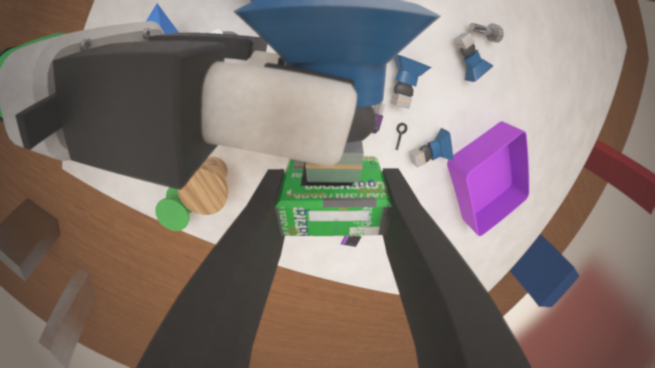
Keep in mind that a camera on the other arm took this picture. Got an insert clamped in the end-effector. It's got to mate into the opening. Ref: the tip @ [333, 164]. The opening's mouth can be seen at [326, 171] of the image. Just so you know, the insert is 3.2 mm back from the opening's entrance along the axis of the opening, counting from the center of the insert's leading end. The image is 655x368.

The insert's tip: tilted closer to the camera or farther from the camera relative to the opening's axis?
Farther
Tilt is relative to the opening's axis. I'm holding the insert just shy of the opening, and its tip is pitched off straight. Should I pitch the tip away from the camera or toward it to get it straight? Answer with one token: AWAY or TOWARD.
TOWARD
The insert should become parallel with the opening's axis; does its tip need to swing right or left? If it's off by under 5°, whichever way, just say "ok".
ok
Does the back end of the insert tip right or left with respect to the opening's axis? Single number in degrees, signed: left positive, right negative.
-1
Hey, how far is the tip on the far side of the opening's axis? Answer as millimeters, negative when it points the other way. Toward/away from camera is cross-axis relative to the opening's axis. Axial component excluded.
0
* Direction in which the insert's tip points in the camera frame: [0.00, 0.65, 0.76]
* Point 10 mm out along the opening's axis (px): [326, 148]
